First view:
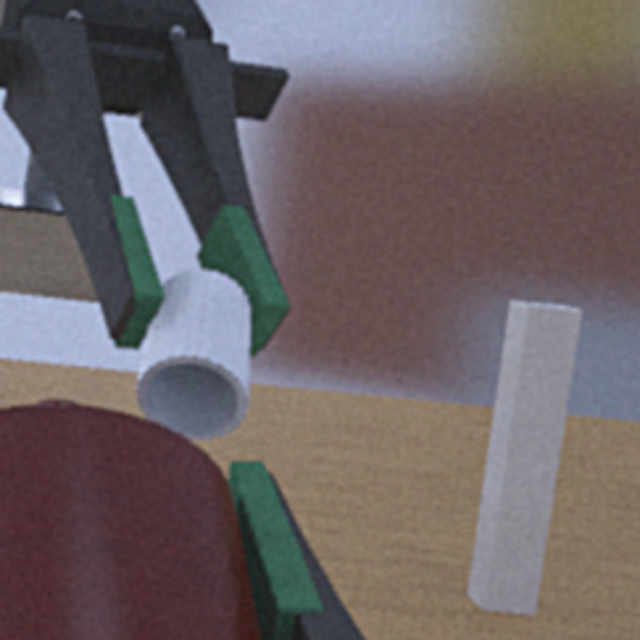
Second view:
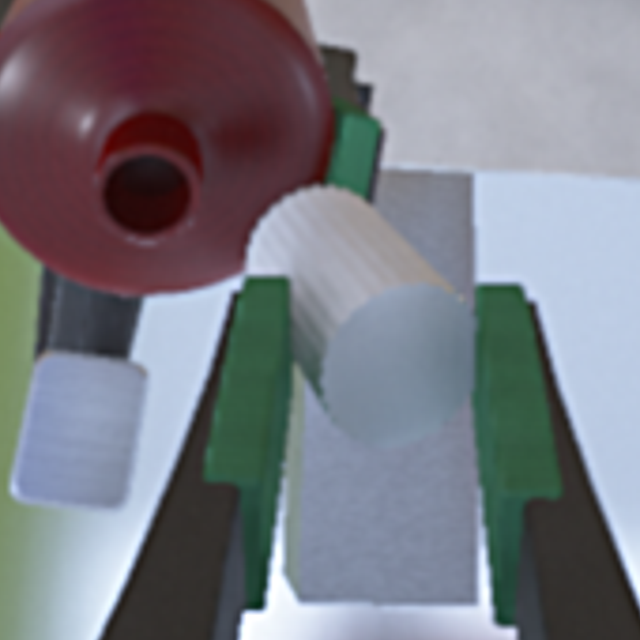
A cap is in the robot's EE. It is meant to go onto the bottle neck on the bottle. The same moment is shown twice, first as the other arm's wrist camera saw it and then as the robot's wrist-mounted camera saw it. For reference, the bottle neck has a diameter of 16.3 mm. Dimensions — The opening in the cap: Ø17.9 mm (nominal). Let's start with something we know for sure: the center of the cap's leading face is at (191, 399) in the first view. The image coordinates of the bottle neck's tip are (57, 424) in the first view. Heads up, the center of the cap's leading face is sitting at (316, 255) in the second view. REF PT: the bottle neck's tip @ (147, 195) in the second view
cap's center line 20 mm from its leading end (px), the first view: (197, 339)
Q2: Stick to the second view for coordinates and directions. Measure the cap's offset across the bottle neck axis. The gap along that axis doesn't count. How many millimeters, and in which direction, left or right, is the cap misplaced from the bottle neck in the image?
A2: 25 mm, right
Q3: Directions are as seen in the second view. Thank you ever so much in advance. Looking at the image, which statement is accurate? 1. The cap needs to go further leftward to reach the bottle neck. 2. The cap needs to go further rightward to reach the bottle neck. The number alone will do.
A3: 1
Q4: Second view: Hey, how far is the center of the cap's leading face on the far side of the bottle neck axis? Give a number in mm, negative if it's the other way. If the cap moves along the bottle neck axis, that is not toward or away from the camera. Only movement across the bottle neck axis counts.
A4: 9
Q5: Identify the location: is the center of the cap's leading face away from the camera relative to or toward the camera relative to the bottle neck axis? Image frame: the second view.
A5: away
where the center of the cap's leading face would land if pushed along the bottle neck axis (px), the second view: (313, 239)
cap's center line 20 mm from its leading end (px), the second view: (366, 319)
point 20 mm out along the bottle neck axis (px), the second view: (139, 269)
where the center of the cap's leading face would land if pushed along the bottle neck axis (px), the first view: (194, 417)
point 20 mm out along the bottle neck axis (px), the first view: (57, 349)
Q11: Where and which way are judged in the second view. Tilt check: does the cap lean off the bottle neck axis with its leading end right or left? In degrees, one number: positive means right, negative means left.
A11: -14.1
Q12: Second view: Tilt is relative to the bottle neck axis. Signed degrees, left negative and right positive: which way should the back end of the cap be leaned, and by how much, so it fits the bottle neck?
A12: -14.1°
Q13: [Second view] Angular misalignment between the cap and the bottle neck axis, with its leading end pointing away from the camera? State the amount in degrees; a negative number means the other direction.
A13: 5.7
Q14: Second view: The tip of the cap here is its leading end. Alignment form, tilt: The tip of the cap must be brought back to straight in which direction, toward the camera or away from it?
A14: The tip must be brought back 5.7° toward the camera.
